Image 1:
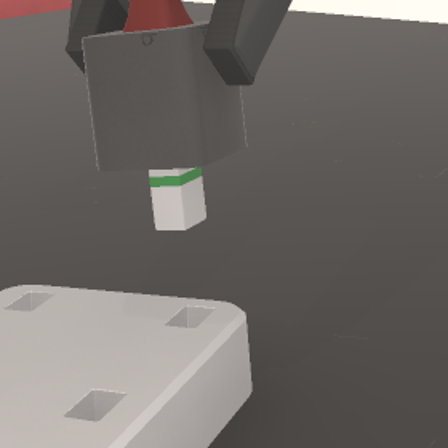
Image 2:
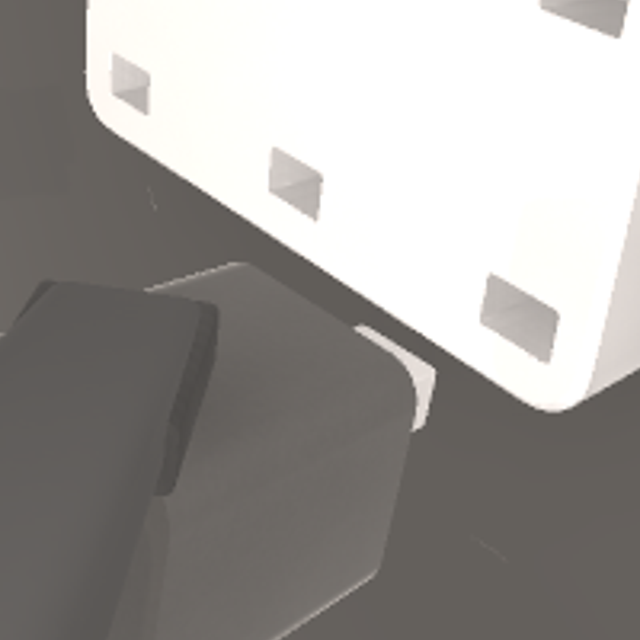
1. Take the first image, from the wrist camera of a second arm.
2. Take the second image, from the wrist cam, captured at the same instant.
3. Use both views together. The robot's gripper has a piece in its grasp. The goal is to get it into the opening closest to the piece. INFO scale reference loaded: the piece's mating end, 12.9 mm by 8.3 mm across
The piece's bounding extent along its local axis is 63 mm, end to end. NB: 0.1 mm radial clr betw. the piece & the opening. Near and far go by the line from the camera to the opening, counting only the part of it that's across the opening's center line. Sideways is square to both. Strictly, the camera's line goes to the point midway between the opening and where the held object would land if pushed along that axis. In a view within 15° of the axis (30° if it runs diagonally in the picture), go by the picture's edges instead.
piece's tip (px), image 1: (181, 224)
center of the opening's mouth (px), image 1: (190, 316)
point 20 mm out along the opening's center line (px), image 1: (183, 239)
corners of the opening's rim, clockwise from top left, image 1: (163, 325), (185, 305), (216, 307), (195, 328)
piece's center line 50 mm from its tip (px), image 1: (157, 21)
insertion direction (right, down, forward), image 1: [0.09, 0.98, 0.19]
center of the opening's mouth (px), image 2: (517, 318)
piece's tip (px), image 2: (393, 373)
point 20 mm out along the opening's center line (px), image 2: (416, 363)
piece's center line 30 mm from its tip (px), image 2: (207, 461)
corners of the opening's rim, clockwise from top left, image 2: (487, 271), (559, 313), (547, 366), (478, 322)
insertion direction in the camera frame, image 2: [0.68, -0.20, 0.70]
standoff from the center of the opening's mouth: 24.0 mm
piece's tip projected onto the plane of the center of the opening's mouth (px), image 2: (516, 317)
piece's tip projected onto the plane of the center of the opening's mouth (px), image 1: (190, 316)
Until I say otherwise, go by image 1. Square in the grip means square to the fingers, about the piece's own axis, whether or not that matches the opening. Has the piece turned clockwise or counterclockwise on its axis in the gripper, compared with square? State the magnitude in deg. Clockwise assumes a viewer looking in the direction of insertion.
0°
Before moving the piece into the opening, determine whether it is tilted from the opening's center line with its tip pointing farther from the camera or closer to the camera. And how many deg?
closer, 5°
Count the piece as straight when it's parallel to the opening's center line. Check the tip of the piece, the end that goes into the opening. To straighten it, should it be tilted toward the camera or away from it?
Away from it
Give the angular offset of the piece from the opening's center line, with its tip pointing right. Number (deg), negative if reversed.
1
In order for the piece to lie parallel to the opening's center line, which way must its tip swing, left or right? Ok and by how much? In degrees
left, 1°
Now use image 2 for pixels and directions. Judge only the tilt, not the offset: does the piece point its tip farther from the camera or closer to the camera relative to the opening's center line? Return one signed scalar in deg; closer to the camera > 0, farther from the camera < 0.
-6
